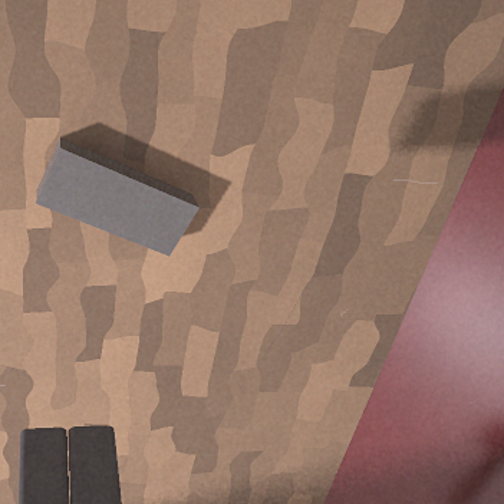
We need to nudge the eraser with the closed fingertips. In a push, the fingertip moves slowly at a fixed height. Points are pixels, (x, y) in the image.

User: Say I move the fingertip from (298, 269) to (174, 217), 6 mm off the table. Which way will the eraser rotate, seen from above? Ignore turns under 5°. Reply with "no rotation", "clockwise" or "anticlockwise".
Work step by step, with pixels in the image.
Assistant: In the image, it goes mostly left.
The center of mass is at (116, 198).
The push's line passes through the center of mass.
Pushing left, through the center of mass, slides it with almost no turn.
Answer: no rotation
